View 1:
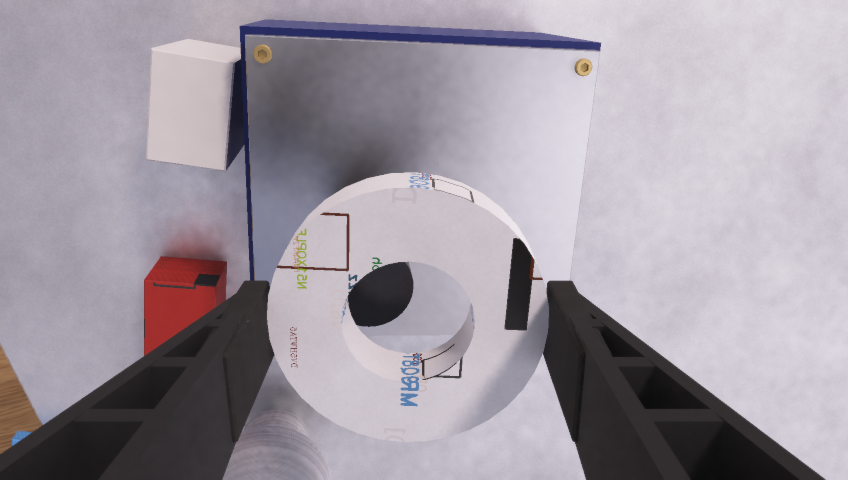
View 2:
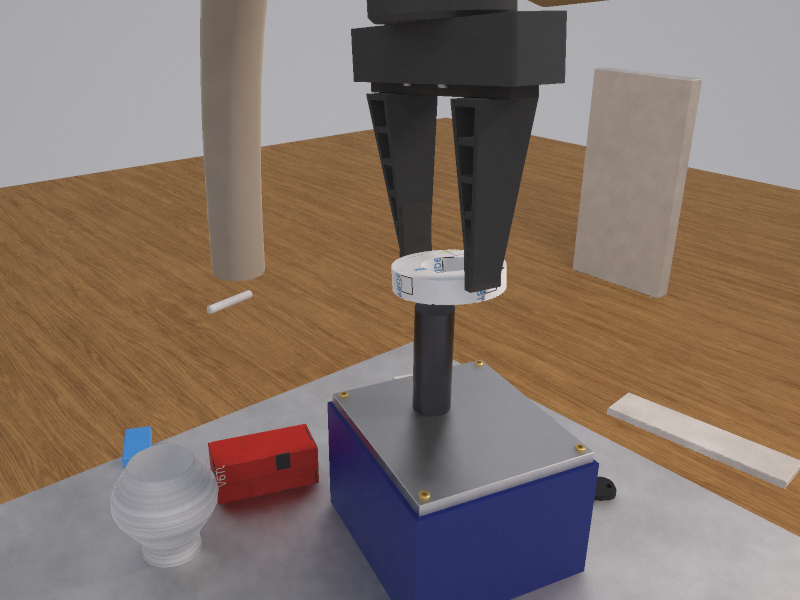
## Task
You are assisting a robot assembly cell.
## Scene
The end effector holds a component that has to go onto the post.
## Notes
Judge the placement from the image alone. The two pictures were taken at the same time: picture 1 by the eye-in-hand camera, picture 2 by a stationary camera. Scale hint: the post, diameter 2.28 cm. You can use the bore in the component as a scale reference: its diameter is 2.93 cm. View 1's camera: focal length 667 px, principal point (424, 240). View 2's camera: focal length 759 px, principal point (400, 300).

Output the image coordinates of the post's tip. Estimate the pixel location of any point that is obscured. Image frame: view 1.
(369, 287)
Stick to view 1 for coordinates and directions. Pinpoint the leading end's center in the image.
(409, 298)
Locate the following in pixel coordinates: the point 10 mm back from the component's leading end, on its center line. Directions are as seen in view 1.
(408, 317)
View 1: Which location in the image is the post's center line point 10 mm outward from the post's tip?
(371, 303)
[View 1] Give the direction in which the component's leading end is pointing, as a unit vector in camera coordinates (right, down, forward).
[0.00, -0.34, 0.94]
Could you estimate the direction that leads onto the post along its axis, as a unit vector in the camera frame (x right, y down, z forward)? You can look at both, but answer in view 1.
[-0.11, -0.34, 0.93]
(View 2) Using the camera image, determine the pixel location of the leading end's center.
(449, 287)
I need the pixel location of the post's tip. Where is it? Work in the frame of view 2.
(434, 307)
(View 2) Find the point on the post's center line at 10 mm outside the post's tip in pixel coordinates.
(435, 290)
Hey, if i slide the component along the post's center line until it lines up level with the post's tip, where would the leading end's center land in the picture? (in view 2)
(448, 312)
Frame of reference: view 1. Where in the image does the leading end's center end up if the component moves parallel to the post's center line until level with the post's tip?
(404, 274)
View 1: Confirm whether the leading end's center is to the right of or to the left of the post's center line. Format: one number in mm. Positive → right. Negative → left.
9.2
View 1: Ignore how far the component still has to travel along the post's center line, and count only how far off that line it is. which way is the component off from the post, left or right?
right
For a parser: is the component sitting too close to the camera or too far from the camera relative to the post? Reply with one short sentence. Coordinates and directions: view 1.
It is too close to the camera.
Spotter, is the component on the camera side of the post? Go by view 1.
Yes
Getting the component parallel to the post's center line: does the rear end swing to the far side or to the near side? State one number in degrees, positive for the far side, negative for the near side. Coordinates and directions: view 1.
1
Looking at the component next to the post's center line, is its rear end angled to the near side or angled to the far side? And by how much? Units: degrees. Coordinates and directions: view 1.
near side, 1°
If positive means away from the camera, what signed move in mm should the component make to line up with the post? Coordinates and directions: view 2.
+5.8 mm
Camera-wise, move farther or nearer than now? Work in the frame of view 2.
Farther
